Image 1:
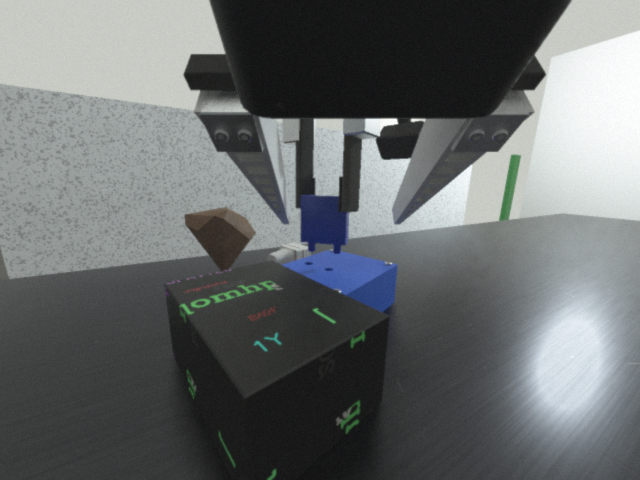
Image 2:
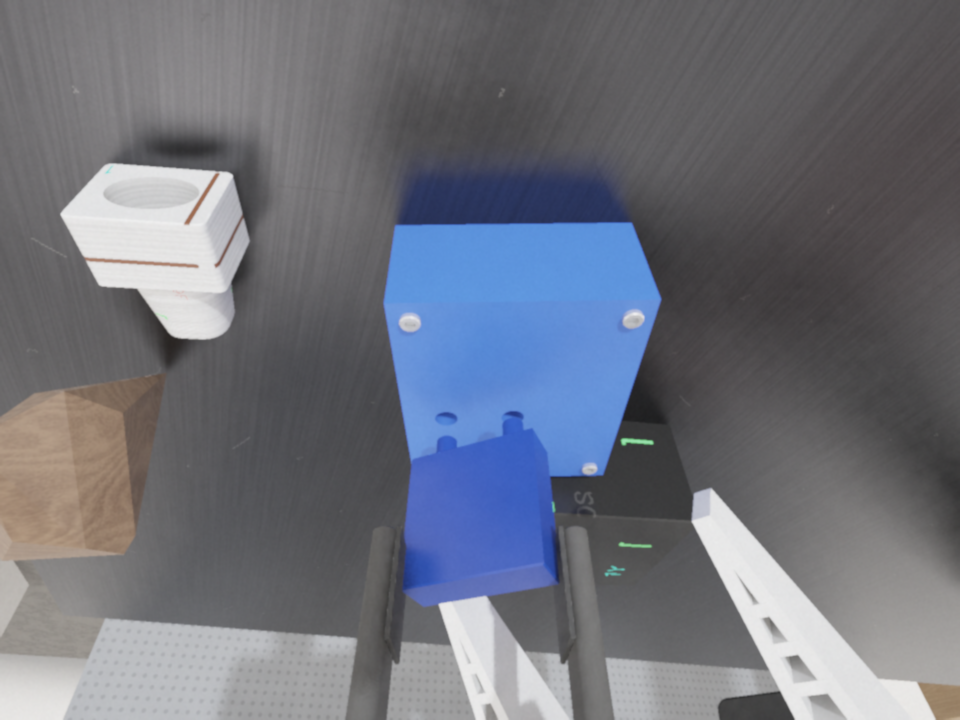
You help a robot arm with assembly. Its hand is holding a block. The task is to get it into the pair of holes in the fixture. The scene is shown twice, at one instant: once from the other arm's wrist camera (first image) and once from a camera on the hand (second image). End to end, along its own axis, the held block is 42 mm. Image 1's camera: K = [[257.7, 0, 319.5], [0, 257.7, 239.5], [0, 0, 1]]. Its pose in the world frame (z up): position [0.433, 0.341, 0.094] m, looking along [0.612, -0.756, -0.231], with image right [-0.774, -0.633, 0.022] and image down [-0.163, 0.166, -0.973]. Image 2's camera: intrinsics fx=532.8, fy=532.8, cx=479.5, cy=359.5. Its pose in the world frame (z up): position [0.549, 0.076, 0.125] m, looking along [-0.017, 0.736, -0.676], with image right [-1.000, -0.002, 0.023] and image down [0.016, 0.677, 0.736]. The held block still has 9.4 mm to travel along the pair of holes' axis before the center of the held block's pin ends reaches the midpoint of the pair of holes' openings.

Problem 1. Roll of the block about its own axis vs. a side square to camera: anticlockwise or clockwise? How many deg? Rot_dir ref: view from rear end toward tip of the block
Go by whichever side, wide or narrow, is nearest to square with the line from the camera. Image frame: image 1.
14 deg clockwise
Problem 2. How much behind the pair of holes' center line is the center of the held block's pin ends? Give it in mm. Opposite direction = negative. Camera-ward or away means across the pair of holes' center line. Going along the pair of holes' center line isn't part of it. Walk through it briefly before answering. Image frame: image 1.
Image 1: tip at (324, 252), pair of holes at (318, 266)
Image 2: tip at (479, 431), pair of holes at (479, 418)
Let g be the gap along the axis, d the offset away from image 1's camera, and s the offset to the right in image 1
s ≈ 3.9 mm
In image 1 it looks 10.6 mm out along the axis: 0.94 g + 0.33 d = 10.6
In image 2 it looks 3.6 mm out along the axis: 0.81 g - 0.47 d - 0.36 s = 3.6
Solving: g = 9.4 mm, d = 5.5 mm
So: 5.5
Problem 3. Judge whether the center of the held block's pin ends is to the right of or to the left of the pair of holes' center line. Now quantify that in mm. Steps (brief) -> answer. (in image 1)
Tip at (324, 252), pair of holes at (318, 266)
Gap along the axis ≈ 9.4 mm
Pushed straight in, it lands at (323, 264)
Its miss has a component of 5.3 px to the right
Scale that way ≈ 1.34 px/mm
Offset = 5.3 / 1.34 = 4.0 mm
So: 4.0 mm right
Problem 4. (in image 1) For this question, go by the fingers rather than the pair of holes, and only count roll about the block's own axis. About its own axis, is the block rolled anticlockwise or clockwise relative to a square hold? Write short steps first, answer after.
Across its tip, its midline runs from (308, 250) to (340, 253)
Square in the fingers, that would run from (311, 249) to (337, 255)
So it's rolled about 24° anticlockwise
So: Anticlockwise
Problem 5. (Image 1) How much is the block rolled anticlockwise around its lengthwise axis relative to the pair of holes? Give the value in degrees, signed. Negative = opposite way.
24
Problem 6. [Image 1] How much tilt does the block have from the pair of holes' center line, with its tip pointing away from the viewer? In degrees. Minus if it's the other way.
-2
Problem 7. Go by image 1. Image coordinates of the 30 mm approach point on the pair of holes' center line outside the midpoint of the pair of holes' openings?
(319, 226)
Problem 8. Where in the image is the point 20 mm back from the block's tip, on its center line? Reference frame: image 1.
(324, 225)
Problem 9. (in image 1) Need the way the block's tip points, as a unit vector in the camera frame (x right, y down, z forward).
[-0.02, 0.98, 0.19]
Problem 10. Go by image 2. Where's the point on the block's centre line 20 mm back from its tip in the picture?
(479, 497)
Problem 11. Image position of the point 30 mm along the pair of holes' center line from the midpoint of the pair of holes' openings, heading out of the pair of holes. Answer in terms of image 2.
(482, 513)
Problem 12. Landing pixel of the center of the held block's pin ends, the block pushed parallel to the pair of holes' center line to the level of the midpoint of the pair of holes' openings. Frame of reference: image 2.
(478, 404)
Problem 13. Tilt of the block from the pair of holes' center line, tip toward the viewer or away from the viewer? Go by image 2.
Away
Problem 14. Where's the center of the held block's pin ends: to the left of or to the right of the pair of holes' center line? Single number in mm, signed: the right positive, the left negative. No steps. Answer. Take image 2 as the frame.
-0.2
